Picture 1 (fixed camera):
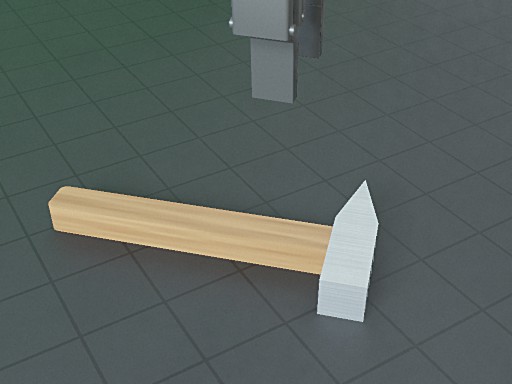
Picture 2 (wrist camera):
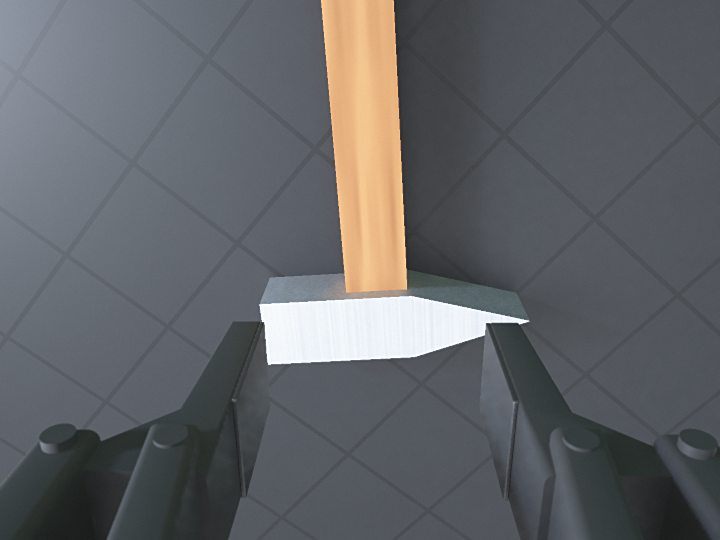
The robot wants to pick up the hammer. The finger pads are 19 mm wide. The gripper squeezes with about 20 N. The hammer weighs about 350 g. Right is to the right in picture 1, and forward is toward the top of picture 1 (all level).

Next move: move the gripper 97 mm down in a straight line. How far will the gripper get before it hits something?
All the way
